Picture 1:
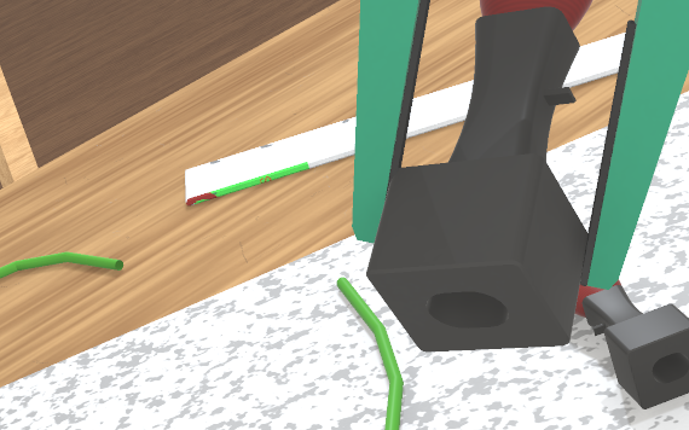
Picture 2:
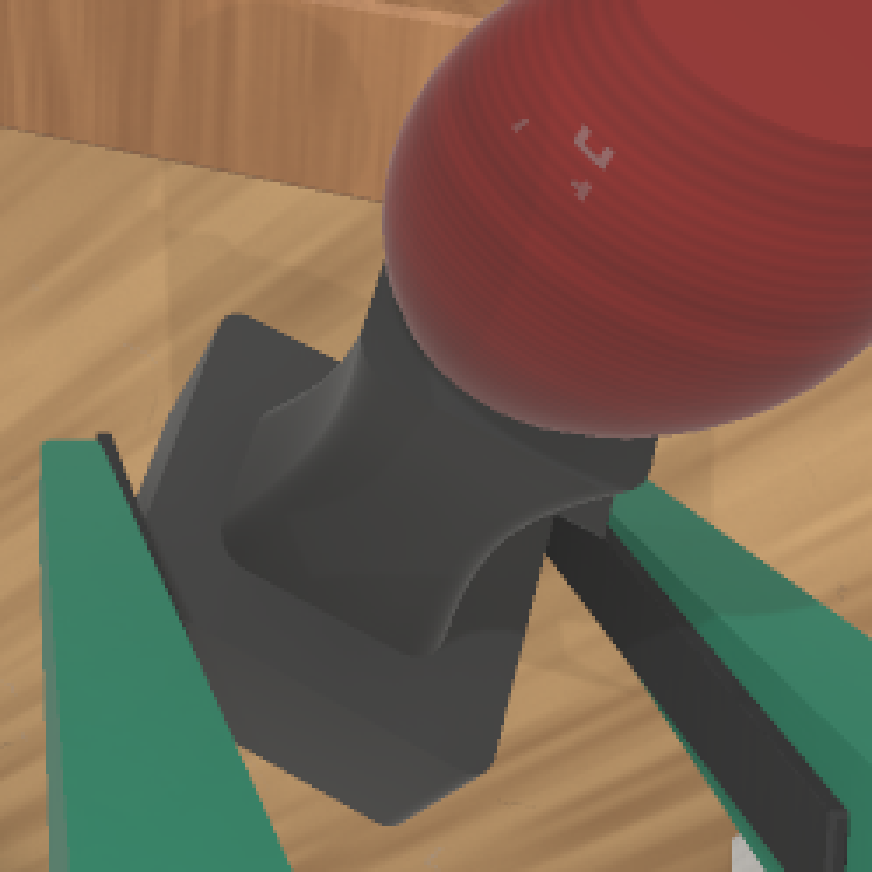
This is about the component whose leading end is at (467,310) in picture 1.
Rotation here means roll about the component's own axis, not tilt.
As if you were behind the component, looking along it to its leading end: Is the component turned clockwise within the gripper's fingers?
yes
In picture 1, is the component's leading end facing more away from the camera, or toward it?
toward
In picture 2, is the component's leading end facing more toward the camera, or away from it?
away
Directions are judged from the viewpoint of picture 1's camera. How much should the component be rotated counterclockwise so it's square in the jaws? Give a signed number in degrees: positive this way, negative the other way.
-28
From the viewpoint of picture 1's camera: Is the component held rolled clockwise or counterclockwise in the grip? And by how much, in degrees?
28° counterclockwise
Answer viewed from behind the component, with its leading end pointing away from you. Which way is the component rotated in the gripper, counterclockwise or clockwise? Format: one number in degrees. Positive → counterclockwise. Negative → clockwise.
-28
